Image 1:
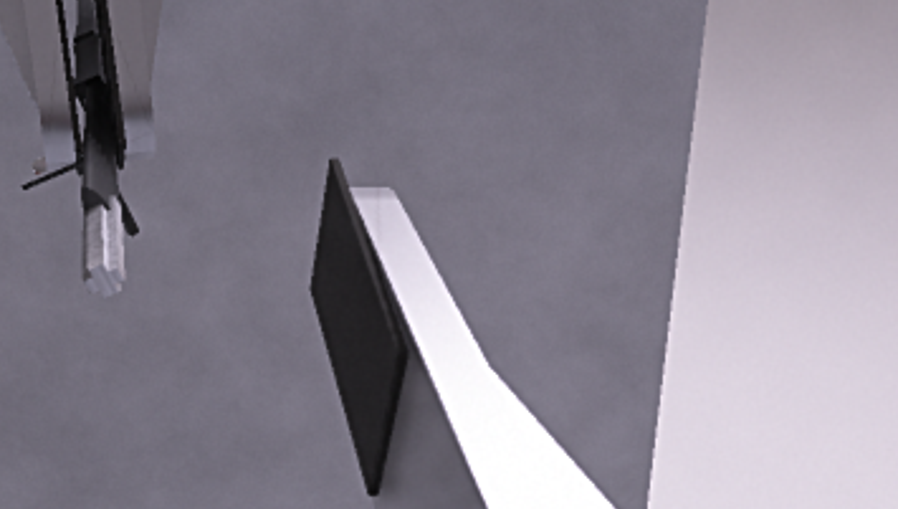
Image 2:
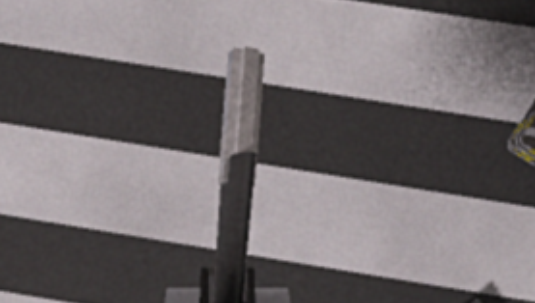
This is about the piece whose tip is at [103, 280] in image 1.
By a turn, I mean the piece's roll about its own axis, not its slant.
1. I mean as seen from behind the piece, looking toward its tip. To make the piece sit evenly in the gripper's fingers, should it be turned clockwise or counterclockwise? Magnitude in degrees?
19° counterclockwise

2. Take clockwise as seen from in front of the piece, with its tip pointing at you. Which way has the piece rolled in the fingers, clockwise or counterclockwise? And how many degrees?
19° counterclockwise

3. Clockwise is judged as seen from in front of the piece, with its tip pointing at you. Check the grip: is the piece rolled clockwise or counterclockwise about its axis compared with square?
counterclockwise

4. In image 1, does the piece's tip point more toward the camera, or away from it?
toward
